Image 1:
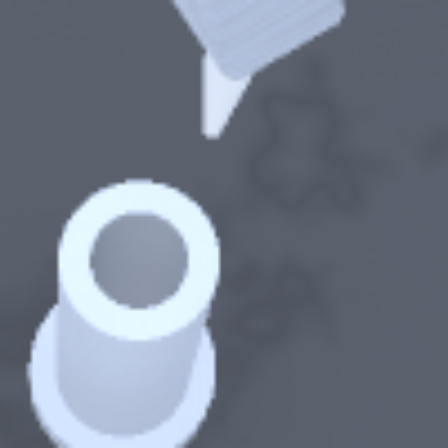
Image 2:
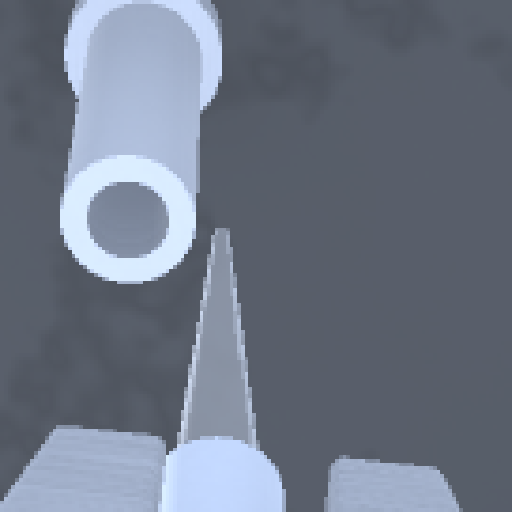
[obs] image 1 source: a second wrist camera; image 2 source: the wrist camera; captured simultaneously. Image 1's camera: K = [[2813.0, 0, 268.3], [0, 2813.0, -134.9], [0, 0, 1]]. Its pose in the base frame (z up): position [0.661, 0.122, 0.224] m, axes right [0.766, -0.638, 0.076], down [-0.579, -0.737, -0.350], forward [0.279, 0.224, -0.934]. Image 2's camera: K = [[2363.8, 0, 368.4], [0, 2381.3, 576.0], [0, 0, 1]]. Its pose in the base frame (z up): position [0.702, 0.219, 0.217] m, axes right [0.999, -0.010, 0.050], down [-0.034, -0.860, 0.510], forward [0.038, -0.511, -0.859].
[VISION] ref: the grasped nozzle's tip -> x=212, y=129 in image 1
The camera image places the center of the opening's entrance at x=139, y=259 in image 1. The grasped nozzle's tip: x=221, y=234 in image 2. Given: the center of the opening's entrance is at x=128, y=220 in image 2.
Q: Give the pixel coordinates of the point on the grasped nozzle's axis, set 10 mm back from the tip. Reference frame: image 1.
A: x=223, y=88

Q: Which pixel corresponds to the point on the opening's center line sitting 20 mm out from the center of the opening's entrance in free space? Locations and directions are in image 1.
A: x=150, y=185

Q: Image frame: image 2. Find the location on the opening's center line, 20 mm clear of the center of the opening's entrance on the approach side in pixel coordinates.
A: x=117, y=329

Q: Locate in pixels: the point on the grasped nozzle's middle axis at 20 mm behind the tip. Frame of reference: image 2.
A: x=219, y=355

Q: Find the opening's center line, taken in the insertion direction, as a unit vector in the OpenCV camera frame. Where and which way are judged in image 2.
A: [-0.05, -0.51, 0.86]

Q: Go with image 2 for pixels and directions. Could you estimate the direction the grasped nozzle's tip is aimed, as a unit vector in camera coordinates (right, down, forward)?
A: [-0.05, -0.53, 0.85]

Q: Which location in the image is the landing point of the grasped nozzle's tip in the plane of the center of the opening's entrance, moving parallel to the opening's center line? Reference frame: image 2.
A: x=221, y=189

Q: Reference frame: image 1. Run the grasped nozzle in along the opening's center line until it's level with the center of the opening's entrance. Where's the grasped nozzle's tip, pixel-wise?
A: x=204, y=164

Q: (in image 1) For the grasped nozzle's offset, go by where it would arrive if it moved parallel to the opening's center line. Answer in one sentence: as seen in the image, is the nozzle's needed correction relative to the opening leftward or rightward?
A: Its needed correction is leftward.

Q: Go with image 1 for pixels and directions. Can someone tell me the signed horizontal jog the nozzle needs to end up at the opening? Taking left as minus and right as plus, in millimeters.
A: -4 mm

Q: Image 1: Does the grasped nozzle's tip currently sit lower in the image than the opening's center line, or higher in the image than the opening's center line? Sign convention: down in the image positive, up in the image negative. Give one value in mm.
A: -6

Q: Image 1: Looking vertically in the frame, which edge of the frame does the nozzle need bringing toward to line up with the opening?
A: The bottom edge
